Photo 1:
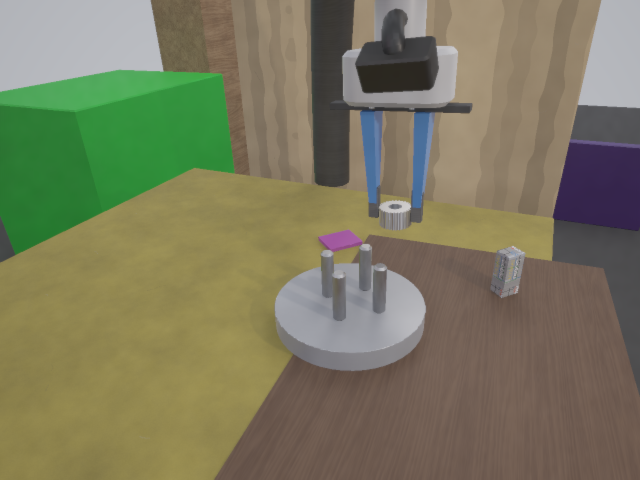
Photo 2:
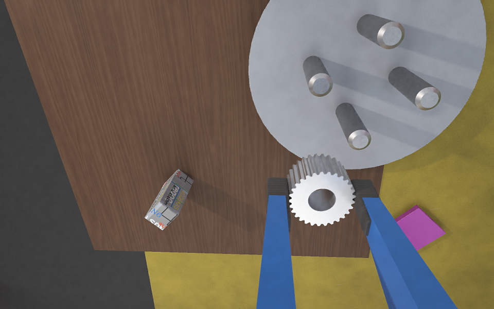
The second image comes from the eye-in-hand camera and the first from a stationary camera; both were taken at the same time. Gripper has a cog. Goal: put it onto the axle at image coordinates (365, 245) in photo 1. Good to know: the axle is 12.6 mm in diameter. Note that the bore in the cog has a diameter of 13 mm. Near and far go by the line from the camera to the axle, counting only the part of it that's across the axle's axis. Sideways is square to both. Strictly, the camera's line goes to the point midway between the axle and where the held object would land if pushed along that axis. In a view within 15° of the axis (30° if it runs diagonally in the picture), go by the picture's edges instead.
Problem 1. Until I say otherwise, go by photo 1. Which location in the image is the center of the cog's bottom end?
(395, 223)
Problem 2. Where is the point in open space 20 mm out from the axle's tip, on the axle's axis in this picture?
(365, 227)
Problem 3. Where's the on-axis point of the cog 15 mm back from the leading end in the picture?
(395, 209)
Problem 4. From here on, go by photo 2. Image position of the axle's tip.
(360, 141)
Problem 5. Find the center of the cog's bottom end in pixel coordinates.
(316, 180)
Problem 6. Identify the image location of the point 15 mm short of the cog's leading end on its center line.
(320, 196)
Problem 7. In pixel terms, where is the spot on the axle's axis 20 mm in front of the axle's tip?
(369, 158)
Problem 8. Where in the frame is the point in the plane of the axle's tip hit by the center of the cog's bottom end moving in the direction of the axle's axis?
(312, 158)
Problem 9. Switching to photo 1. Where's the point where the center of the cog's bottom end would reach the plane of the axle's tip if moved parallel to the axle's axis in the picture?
(394, 244)
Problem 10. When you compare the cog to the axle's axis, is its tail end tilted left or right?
left
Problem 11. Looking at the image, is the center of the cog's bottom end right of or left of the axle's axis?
right
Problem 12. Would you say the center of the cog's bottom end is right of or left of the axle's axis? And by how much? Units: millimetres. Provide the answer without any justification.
right, 27.9 mm
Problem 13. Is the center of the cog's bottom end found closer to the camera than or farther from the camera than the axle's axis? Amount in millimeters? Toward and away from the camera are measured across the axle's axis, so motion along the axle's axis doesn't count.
farther, 4.2 mm
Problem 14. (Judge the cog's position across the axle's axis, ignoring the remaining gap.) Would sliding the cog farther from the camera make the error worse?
Yes
